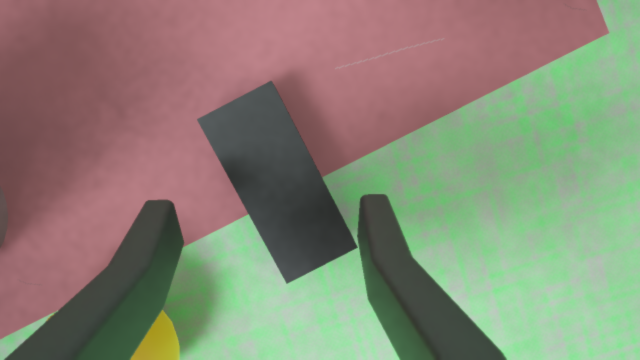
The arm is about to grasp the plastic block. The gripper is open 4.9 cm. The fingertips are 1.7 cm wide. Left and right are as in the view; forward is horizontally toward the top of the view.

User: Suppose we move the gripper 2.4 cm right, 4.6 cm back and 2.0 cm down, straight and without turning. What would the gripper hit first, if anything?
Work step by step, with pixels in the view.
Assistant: Path of the gripper's tip: (269, 221) to (347, 343)
Height above the table: 4.0 cm to 2.0 cm
Nothing is in the way.
Answer: Nothing

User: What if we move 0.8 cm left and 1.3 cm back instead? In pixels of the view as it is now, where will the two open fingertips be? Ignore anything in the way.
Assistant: (151, 269) and (329, 263)

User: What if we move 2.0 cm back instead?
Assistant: (182, 295) and (357, 289)

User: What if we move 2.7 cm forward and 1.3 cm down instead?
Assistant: (189, 126) and (353, 123)

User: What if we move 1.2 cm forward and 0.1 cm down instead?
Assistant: (178, 181) and (358, 176)
